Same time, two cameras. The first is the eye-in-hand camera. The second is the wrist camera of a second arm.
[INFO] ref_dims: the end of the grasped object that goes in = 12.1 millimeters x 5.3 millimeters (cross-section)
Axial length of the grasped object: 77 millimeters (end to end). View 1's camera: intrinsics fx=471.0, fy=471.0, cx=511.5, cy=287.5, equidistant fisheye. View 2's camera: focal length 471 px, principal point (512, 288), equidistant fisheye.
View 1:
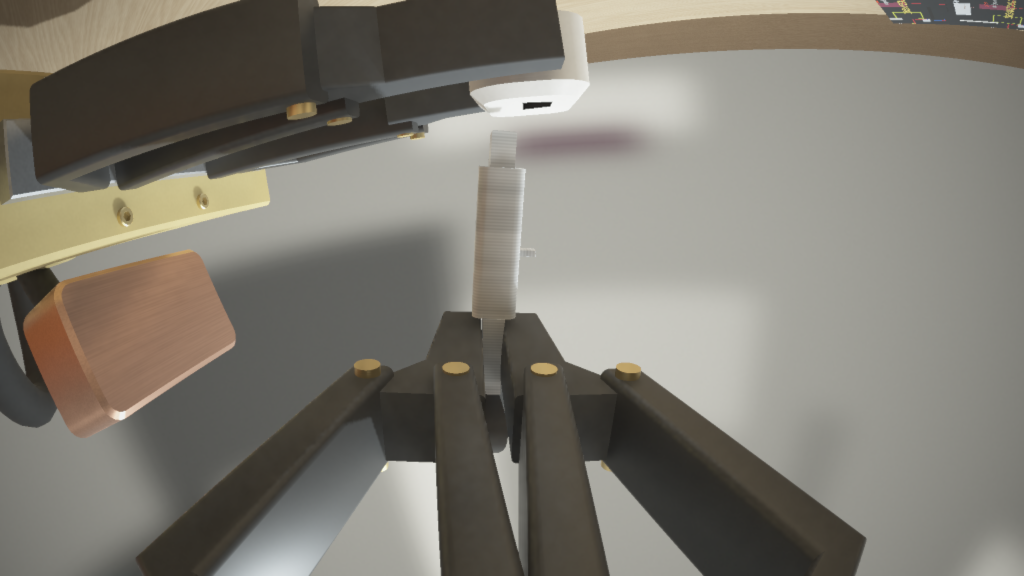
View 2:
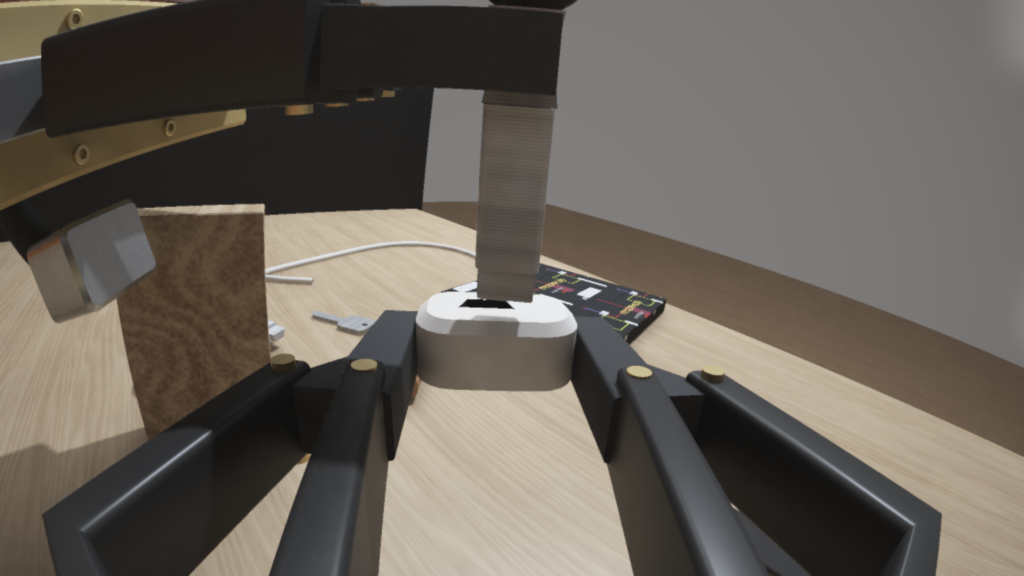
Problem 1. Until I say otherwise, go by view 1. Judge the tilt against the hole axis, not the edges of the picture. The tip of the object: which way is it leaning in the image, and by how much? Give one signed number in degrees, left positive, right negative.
-9°
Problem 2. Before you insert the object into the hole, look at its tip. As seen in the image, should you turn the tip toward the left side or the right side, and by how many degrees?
The left side, 9 degrees
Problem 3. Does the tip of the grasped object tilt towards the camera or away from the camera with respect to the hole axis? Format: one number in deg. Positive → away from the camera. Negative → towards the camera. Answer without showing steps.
0
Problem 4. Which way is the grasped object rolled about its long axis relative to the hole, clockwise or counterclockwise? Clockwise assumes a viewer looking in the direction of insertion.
clockwise
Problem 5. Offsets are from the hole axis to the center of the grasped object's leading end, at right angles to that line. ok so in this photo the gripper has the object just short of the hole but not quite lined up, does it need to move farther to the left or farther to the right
farther to the right
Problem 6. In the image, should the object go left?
No
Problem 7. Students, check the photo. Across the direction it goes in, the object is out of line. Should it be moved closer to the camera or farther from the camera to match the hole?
Closer
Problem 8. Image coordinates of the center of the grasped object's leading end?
(503, 132)
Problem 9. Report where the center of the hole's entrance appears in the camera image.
(537, 105)
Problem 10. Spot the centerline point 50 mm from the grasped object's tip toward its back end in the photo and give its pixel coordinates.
(490, 346)
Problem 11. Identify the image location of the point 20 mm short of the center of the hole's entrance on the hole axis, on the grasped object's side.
(545, 198)
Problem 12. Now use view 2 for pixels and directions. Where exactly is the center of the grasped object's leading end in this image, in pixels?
(505, 295)
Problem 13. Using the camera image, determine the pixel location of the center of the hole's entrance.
(486, 303)
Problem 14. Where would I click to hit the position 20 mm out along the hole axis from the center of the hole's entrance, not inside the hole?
(490, 220)
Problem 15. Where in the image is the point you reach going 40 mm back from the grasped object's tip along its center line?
(519, 108)
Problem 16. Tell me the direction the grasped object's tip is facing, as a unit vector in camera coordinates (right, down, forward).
[-0.07, 0.89, 0.45]
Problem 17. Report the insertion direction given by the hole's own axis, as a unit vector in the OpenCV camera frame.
[-0.06, 0.95, 0.31]
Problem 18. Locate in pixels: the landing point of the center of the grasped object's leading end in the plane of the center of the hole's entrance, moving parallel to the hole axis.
(503, 316)
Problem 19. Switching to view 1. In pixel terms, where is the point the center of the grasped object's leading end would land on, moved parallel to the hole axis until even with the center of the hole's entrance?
(501, 110)
